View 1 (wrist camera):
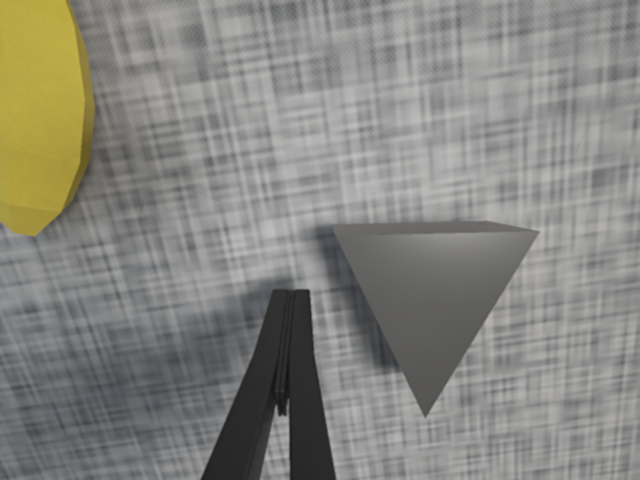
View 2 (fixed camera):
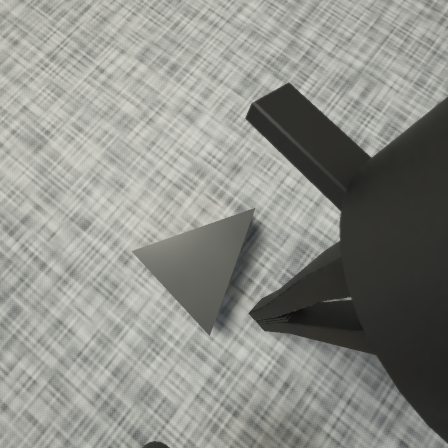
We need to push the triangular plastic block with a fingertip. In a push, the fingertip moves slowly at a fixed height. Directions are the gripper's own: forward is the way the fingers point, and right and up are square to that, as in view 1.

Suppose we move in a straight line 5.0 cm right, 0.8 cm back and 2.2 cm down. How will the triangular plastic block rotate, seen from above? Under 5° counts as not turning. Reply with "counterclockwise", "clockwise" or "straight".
counterclockwise

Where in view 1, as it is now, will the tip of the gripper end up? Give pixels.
(404, 351)

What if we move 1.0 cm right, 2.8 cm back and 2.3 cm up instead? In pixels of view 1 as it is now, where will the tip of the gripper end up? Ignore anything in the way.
(316, 313)
